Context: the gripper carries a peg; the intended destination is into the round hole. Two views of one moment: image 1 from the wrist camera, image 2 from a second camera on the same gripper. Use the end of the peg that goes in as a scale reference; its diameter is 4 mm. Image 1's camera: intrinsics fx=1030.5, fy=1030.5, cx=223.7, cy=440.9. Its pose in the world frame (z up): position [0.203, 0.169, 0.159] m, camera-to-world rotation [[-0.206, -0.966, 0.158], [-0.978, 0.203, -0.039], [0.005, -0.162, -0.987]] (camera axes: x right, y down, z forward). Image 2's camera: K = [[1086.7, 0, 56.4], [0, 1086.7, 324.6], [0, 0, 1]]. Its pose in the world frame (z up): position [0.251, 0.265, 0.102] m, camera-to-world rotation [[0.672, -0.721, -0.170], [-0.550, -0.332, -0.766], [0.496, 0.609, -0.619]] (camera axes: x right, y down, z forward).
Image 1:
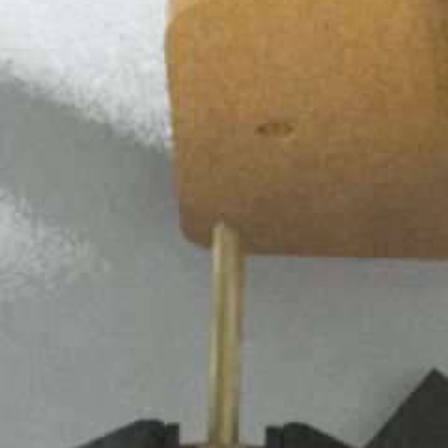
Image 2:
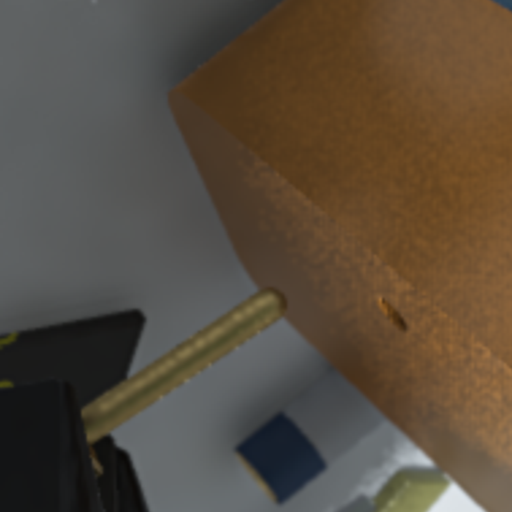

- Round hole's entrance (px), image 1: (275, 132)
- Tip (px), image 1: (230, 220)
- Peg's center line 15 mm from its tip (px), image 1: (226, 338)
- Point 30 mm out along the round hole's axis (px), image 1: (270, 378)
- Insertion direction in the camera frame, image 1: [0.03, -0.99, 0.16]
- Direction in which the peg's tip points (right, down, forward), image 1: [0.03, -1.00, 0.06]
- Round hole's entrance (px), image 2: (392, 314)
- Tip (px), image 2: (284, 295)
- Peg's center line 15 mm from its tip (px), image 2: (174, 368)
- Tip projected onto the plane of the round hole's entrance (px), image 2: (339, 251)
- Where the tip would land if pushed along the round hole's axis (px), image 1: (232, 159)
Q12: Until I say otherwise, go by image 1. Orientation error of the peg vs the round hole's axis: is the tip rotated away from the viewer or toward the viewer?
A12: Toward
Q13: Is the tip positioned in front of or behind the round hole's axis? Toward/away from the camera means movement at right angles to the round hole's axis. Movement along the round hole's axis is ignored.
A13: Behind
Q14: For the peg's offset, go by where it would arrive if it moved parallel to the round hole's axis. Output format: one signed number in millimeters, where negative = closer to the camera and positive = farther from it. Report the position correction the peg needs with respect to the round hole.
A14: -7.7
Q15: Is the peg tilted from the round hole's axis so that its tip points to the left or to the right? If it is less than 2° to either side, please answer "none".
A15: none
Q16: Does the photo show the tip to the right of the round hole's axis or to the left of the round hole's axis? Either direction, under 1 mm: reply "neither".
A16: Left
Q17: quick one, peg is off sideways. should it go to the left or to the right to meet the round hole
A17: to the right
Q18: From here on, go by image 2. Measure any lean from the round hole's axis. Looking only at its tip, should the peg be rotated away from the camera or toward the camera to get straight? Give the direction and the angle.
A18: Away from the camera, 3°
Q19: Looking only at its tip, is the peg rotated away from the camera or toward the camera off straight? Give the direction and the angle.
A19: Toward the camera, 3°
